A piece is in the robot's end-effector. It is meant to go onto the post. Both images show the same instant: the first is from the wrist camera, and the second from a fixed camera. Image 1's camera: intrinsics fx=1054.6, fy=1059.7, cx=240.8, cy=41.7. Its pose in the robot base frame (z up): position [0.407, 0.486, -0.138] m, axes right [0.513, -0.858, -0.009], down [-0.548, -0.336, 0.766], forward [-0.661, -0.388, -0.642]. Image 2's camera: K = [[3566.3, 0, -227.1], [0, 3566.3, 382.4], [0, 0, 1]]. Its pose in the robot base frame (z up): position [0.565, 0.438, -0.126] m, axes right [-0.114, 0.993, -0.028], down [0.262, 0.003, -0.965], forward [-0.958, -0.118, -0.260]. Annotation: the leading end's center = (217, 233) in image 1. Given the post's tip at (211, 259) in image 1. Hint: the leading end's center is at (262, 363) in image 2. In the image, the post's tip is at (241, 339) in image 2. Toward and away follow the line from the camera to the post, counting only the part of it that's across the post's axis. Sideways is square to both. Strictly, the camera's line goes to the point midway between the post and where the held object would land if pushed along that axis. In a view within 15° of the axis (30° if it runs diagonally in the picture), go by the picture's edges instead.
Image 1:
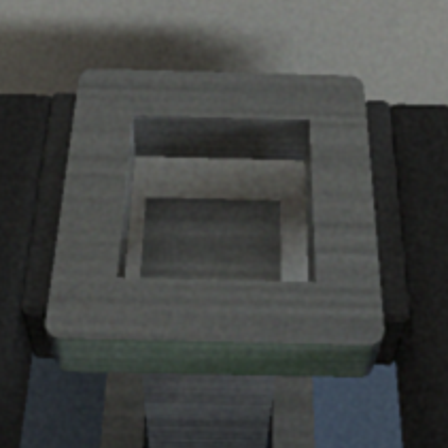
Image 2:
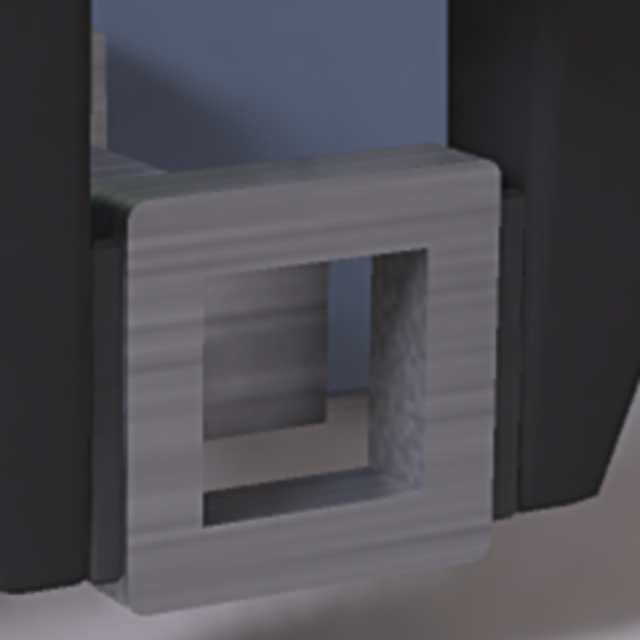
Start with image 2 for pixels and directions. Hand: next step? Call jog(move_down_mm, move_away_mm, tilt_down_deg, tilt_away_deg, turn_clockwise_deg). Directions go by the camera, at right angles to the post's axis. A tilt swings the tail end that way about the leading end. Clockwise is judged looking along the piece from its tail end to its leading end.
jog(-0.9, 0.2, 0, 0, 0)
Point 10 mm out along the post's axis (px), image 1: (212, 205)
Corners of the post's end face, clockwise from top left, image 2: (153, 254), (329, 231), (326, 422), (153, 448)
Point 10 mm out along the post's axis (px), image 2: (317, 373)
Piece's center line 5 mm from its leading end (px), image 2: (300, 380)
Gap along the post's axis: 3.7 mm
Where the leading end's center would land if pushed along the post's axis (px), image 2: (234, 350)
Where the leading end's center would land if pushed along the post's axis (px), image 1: (217, 252)
